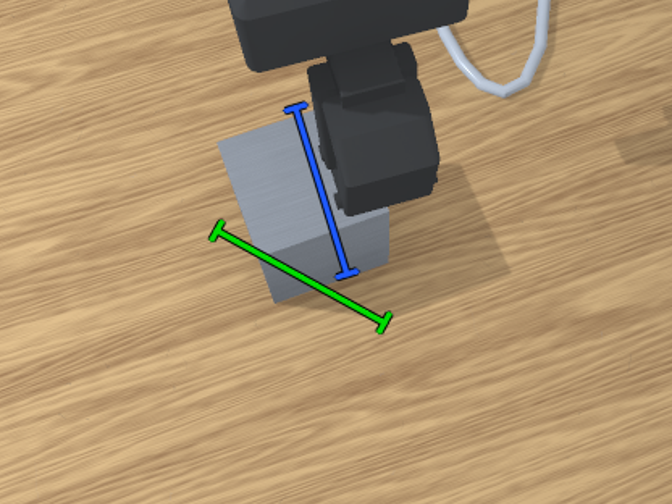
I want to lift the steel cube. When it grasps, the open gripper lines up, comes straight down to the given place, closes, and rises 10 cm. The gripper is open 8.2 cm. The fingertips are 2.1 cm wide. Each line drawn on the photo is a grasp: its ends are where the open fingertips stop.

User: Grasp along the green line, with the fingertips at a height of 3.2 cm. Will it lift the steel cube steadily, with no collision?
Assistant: No.
